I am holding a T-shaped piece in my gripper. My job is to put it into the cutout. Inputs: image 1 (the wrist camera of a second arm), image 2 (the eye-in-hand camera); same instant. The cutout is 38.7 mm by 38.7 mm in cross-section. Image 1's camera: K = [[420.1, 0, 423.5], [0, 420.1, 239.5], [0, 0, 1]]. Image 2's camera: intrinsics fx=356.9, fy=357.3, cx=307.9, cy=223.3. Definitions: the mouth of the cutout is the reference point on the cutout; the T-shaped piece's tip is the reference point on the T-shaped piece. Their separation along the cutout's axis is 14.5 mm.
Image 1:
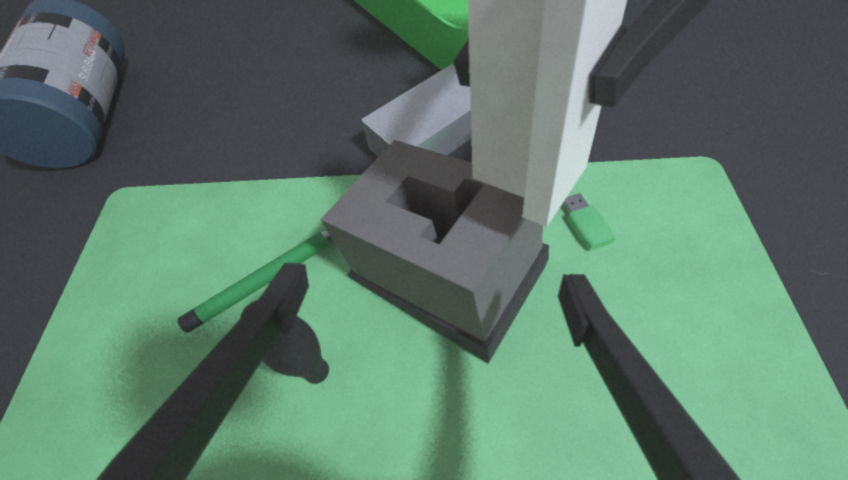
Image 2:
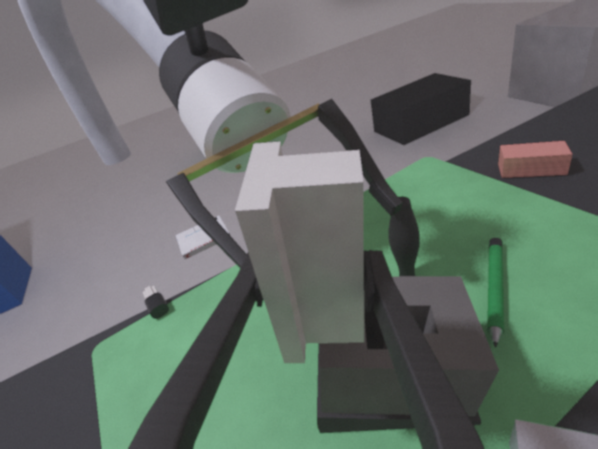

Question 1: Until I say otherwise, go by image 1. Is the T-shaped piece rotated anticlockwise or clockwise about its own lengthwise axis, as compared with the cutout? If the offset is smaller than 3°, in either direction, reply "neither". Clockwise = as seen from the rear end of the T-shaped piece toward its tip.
neither
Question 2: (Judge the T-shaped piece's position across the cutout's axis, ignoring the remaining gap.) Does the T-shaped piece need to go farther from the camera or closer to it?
Farther from the camera, by 12.4 mm.
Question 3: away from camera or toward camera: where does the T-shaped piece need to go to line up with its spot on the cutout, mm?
away from camera, 12.4 mm
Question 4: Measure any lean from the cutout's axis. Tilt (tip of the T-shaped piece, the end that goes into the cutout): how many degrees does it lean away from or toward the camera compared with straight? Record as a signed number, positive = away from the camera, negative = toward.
-2°
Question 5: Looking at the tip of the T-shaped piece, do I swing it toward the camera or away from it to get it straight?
Away
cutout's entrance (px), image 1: (428, 200)
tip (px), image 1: (523, 179)
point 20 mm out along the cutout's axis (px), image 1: (418, 169)
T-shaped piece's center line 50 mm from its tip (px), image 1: (534, 64)
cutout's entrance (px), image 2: (399, 318)
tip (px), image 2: (324, 326)
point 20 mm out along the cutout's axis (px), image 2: (403, 294)
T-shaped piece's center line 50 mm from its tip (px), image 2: (315, 260)
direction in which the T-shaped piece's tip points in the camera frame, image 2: [0.11, 0.73, 0.67]
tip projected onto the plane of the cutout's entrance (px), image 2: (324, 343)
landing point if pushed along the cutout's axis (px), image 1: (524, 203)
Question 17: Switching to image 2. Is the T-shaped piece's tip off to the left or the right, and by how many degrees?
The right, 3°
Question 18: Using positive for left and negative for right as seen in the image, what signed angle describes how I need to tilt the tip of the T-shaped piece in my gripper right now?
3°
